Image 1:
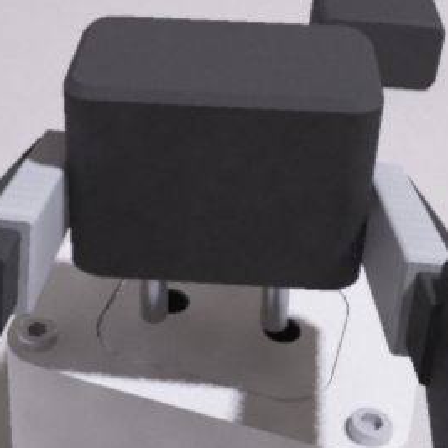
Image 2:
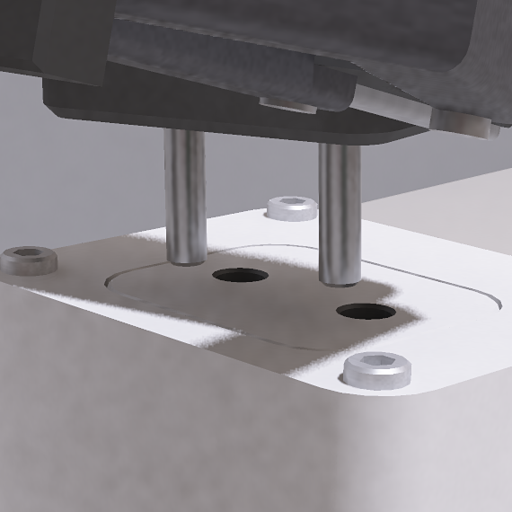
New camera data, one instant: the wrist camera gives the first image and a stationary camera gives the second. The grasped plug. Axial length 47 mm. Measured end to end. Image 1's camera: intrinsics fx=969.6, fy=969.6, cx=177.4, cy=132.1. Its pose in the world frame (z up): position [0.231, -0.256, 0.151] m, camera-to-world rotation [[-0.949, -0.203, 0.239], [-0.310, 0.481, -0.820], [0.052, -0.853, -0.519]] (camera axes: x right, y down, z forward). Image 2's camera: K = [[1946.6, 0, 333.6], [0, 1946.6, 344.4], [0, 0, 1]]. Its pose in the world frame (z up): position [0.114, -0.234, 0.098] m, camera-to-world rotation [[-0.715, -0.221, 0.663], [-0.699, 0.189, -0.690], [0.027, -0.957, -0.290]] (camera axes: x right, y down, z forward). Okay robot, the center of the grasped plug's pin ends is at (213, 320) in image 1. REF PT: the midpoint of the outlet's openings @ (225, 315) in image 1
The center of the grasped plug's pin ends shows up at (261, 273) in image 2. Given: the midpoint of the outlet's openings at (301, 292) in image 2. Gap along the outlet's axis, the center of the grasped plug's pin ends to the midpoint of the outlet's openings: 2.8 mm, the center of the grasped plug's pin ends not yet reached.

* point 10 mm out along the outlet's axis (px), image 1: (230, 267)
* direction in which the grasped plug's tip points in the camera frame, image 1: [-0.01, 0.86, 0.51]
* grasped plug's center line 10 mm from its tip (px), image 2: (260, 179)
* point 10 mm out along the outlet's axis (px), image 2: (303, 200)
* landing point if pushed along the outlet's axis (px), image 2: (261, 299)
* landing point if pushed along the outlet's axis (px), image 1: (212, 333)

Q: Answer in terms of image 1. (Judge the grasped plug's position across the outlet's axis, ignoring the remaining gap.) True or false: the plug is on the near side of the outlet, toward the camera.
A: True

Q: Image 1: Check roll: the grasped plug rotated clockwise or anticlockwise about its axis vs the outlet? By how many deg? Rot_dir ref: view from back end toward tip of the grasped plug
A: 14° anticlockwise

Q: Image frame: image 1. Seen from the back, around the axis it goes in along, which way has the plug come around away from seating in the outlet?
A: Counterclockwise

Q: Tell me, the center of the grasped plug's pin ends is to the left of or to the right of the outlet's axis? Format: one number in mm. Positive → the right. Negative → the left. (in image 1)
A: -1.9

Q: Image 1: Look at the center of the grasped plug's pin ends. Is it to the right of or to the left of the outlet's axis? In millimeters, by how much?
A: 1.9 mm left

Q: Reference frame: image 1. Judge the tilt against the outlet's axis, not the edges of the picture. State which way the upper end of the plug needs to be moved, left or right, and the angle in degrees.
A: Right, 2 degrees

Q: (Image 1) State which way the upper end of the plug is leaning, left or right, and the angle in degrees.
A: Left, 2 degrees
